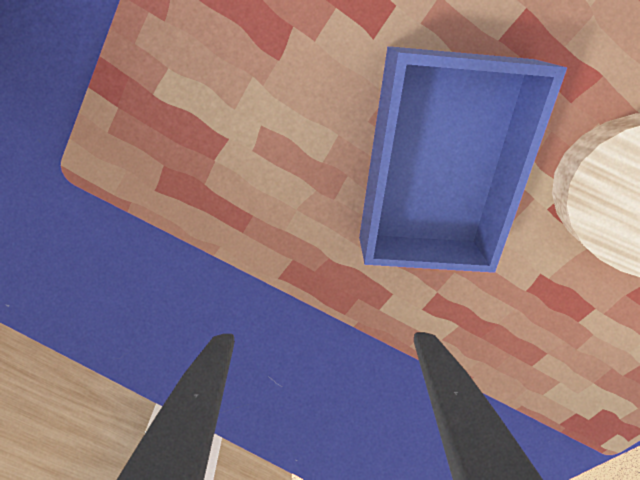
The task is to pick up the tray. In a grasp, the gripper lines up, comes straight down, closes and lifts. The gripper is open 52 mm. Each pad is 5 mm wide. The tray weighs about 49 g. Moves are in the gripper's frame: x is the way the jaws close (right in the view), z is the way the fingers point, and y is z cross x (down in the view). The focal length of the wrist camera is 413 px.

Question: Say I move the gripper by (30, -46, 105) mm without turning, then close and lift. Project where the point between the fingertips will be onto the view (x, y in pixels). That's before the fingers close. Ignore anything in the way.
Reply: (385, 99)

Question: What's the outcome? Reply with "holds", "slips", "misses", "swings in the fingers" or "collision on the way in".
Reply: holds

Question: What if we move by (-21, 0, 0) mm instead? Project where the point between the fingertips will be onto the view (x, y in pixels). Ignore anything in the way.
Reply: (253, 337)

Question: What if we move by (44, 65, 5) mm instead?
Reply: (439, 455)
